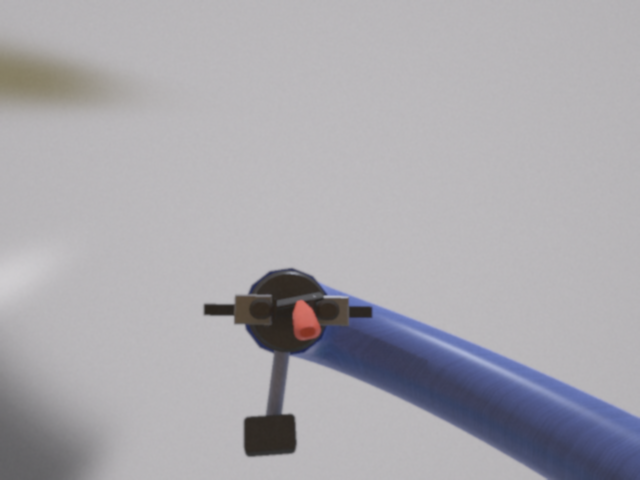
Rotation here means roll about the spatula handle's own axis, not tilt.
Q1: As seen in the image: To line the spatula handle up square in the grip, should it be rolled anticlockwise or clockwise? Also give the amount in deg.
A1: clockwise, 12.2°
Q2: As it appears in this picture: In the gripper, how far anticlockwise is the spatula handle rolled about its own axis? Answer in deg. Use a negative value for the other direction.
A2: 12.2
